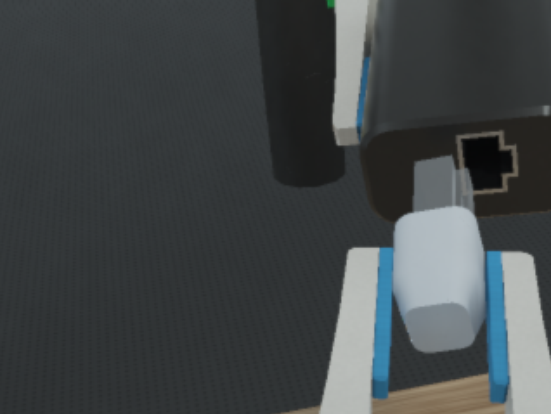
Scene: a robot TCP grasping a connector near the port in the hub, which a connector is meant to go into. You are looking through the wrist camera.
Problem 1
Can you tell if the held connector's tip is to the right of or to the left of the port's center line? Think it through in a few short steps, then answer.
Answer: Tip at (440,183), port at (482,163)
Gap along the axis ≈ 11.2 mm
Pushed straight in, it lands at (440,148)
Its miss has a component of 41.7 px to the left
Scale that way ≈ 5.37 px/mm
Offset = 41.7 / 5.37 = 7.8 mm
Answer: left
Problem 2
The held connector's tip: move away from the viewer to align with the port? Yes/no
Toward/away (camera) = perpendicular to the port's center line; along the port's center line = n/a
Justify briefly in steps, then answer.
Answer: Tip at (440,183), port at (482,163)
Gap along the axis ≈ 11.2 mm
Pushed straight in, it lands at (440,148)
Its miss has a component of 17.0 px toward the viewer
Scale that way ≈ 4.5 px/mm
Offset = 17.0 / 4.5 = 3.8 mm
Answer: yes
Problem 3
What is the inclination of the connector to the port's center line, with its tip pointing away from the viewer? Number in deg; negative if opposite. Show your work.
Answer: If it were straight, the connector would be seen about 35° from end-on
It's seen about 39° from end-on
Its tail end leans 39 - 35 = 4° away from the viewer, so its tip points toward the viewer
Answer: -4
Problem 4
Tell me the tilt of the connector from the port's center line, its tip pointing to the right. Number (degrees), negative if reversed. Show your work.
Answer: Tip at (440,183)
30 mm back along its center line: (439,304)
If it were straight, that would be at (438,295)
The difference has a component of 1.3 px to the right
At about 6.36 px/mm, that's 1.3 / 6.36 = 0.2 mm
Its tail end leans asin(0.2 / 30) = 0° that way
Answer: 0
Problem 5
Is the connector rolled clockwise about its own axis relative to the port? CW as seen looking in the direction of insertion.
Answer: no
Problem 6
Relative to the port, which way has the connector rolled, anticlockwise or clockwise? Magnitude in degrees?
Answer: anticlockwise, 6°
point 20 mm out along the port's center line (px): (484,229)
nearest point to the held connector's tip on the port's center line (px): (483,199)
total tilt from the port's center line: 4°
